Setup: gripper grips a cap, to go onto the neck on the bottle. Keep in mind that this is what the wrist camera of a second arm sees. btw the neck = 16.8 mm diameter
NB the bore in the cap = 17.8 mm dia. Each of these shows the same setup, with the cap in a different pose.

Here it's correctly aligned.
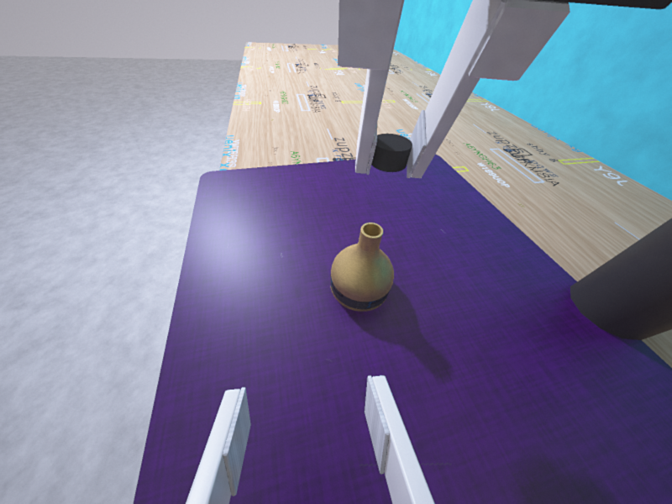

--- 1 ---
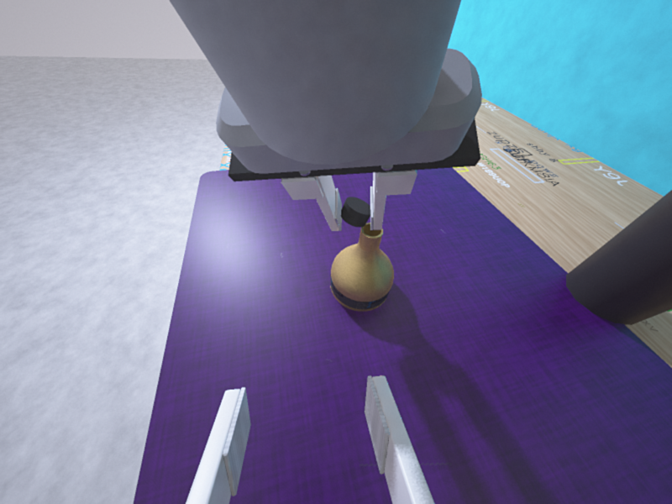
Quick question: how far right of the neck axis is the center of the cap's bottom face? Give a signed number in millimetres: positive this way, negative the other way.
-15.9

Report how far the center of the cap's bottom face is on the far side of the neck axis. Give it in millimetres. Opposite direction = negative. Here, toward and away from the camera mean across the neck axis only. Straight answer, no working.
4.8

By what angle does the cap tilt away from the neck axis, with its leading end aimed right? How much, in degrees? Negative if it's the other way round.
-17.1

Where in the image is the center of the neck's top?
[372, 229]

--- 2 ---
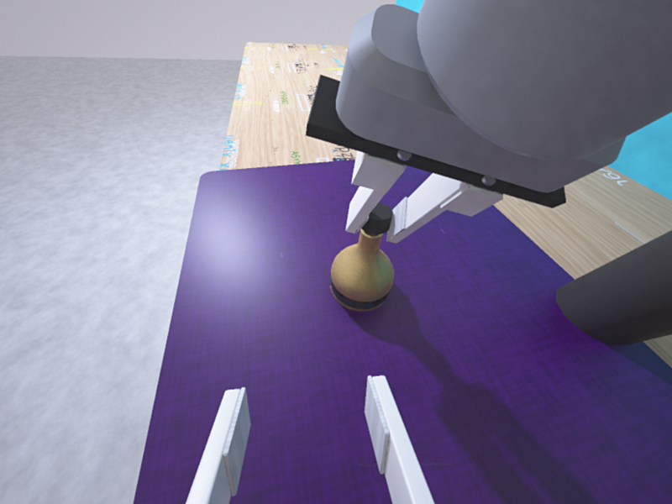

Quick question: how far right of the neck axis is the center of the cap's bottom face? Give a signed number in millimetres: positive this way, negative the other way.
0.8

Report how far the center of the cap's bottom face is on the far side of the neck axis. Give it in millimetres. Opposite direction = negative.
-5.3

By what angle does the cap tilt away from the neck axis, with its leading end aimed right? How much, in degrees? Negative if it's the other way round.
2.8

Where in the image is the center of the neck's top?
[372, 229]

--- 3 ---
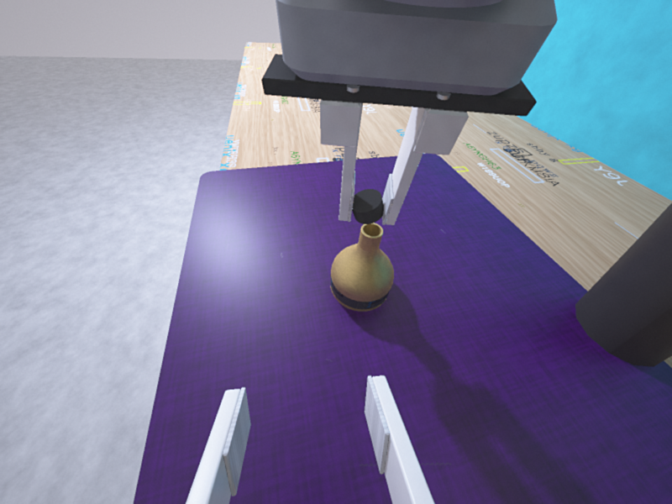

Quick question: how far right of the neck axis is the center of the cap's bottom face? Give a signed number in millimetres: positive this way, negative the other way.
-4.6

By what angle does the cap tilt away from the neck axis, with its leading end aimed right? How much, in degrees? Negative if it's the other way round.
19.4

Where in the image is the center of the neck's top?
[372, 229]

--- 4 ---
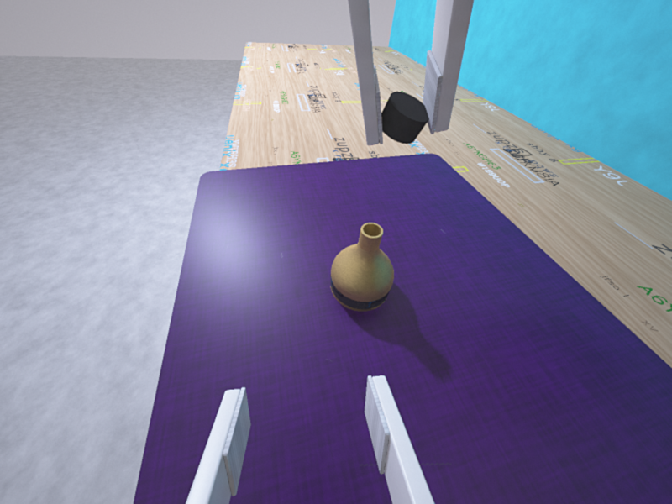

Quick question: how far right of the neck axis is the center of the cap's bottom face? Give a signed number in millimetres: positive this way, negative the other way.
0.7

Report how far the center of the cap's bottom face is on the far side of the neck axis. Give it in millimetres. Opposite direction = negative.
-2.8

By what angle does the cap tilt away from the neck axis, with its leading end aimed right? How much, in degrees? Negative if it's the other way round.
-17.9

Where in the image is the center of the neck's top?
[372, 229]

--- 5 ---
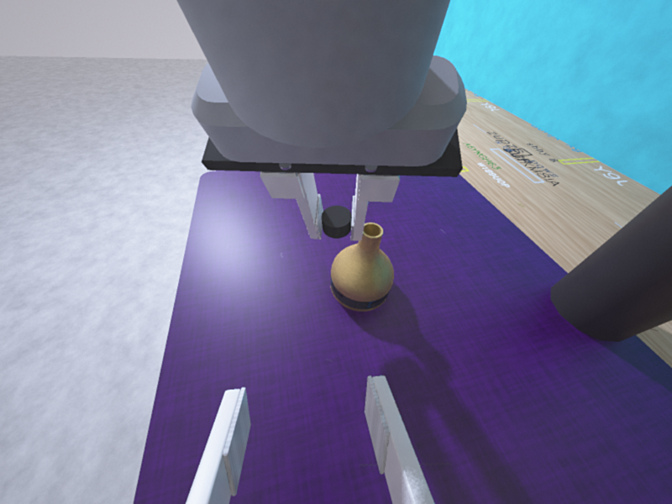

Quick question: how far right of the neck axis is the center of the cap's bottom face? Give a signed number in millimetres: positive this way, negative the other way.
-26.2

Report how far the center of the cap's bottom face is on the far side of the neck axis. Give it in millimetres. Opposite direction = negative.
-4.5

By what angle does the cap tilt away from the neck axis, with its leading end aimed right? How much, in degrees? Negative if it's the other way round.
3.9

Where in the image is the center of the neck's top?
[372, 229]

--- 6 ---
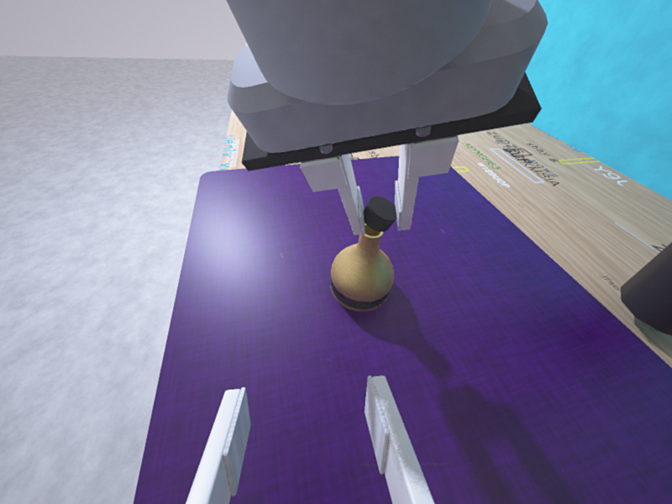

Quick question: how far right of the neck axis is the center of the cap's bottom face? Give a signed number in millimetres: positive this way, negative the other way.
0.8

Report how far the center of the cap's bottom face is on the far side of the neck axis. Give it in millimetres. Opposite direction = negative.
-4.8

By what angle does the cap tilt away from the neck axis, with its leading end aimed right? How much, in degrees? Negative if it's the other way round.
-17.7

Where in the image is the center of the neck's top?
[372, 229]

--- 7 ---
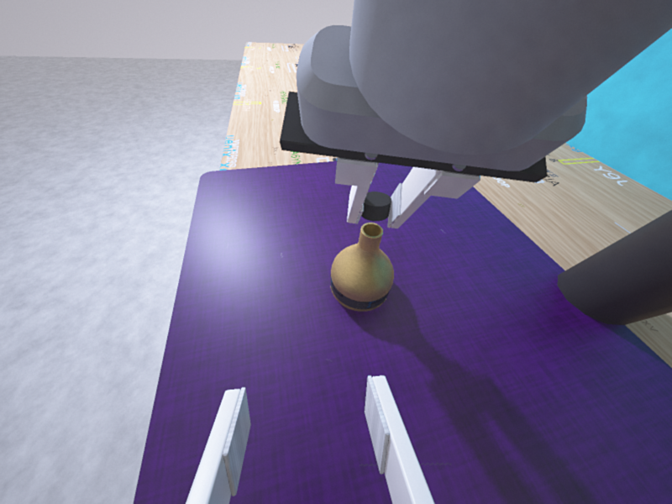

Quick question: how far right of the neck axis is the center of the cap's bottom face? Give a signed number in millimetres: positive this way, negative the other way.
-1.2

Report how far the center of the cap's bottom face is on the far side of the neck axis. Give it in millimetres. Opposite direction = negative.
5.7

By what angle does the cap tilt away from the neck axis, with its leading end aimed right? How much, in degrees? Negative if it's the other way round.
5.0

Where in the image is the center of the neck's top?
[372, 229]
